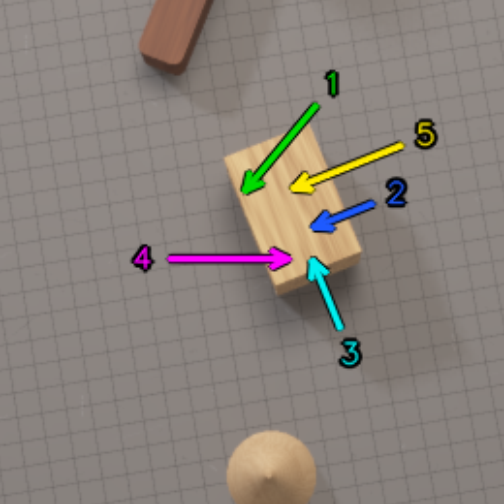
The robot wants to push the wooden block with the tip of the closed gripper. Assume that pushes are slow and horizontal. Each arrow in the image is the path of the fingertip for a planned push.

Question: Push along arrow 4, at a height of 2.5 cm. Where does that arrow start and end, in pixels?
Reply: From (170, 258) to (287, 258)

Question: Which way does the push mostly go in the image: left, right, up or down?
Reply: right

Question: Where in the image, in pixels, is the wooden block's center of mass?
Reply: (293, 211)

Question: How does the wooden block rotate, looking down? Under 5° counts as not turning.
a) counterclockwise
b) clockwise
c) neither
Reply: a
